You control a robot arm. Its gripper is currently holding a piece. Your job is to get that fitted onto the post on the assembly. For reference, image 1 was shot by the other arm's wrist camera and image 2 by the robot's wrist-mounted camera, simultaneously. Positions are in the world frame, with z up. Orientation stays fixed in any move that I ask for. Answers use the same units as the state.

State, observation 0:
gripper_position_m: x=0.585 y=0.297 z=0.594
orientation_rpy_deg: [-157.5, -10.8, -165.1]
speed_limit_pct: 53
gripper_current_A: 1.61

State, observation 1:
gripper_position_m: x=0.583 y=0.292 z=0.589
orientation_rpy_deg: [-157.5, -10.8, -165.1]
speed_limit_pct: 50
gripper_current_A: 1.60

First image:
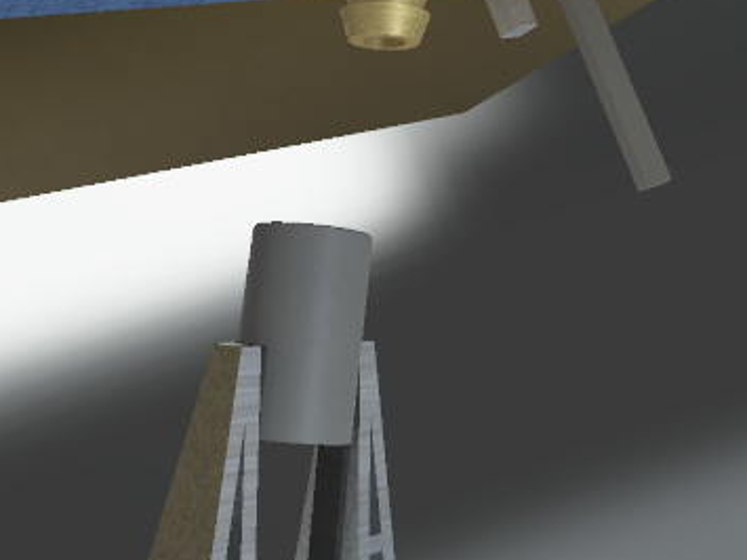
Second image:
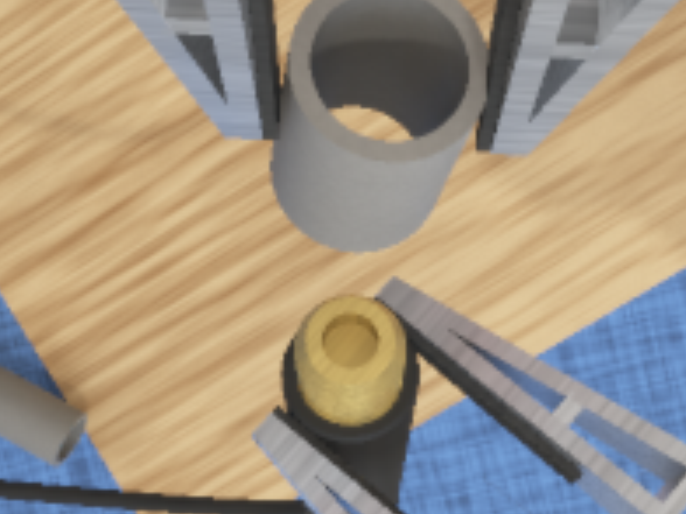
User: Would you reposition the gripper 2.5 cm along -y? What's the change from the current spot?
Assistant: x=0.000 y=-0.025 z=0.000
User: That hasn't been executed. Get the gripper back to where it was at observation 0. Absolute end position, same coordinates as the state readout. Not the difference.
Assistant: x=0.585 y=0.297 z=0.594
